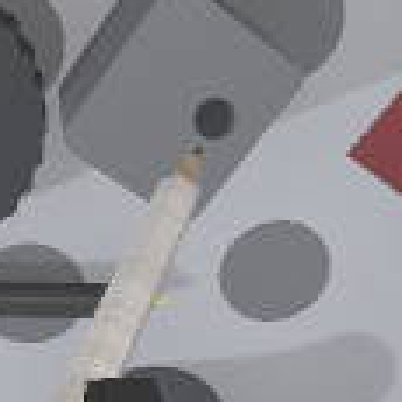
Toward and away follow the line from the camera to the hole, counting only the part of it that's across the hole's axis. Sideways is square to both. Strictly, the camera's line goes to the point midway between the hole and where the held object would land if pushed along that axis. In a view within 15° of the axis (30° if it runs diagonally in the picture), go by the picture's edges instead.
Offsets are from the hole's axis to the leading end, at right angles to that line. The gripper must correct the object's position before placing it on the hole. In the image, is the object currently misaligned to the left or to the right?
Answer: To the left
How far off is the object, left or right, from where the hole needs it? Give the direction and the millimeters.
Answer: 4.8 mm left
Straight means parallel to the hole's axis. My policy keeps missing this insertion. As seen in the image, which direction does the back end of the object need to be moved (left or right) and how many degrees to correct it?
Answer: Right, 27.7 degrees
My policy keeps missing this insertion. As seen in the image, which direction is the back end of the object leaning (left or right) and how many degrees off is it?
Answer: Left, 27.7 degrees
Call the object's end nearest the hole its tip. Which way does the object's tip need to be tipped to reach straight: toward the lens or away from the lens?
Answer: Away from the lens, by 2.2°.
